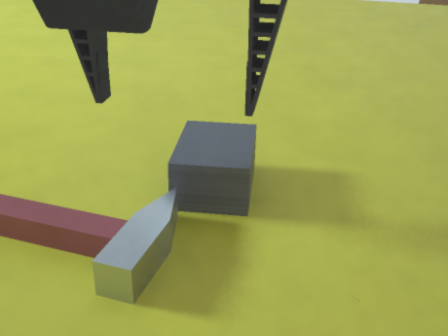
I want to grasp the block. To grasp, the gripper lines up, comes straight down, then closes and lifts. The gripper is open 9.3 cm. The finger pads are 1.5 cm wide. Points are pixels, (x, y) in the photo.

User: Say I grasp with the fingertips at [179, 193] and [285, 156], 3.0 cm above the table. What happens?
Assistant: It slips out as the fingers close.
